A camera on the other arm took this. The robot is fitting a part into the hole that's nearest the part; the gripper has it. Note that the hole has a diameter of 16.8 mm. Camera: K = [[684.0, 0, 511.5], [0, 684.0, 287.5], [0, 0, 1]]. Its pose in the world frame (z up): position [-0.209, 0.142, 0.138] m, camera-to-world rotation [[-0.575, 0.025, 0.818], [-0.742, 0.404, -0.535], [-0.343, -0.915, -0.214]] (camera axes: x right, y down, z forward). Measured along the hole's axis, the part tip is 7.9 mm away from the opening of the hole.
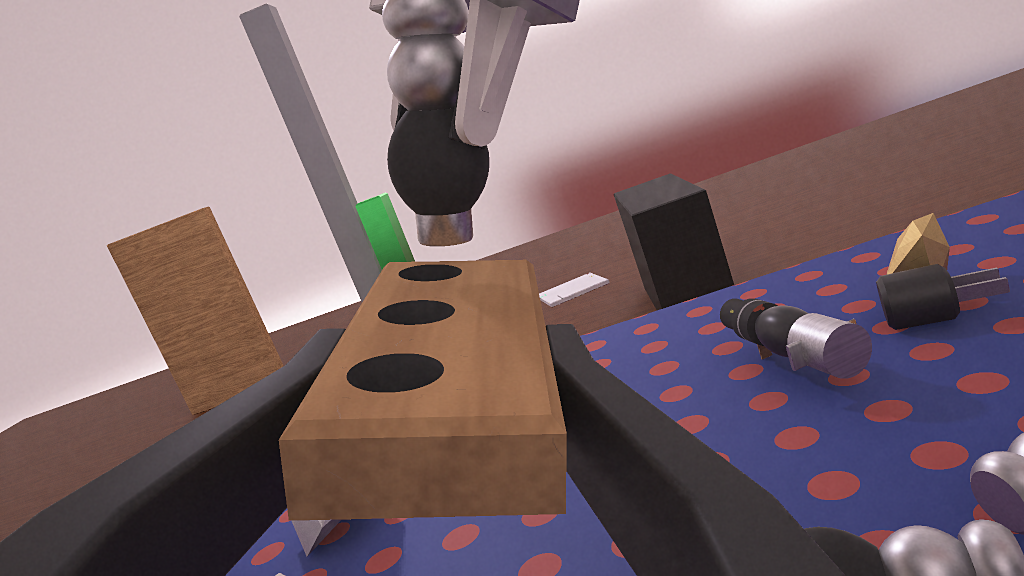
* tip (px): (445, 240)
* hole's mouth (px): (430, 272)
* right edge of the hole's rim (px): (462, 271)
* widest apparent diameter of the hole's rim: 64 px
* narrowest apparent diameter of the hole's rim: 17 px
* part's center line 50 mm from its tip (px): (428, 40)
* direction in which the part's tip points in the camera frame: [0.06, 0.96, 0.29]
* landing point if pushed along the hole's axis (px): (447, 269)
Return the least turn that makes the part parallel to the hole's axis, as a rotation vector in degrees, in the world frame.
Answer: [2, -2, 0]
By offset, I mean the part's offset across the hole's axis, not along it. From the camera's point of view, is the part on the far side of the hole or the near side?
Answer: The far side
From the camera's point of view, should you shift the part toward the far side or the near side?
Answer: The near side
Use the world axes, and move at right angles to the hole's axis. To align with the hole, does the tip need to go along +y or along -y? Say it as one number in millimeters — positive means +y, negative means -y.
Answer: 5.1
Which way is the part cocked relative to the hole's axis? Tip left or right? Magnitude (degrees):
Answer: right, 3°
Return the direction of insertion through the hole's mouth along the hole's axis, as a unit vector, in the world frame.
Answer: [0.25, 0.22, -0.94]
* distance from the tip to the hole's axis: 5.3 mm
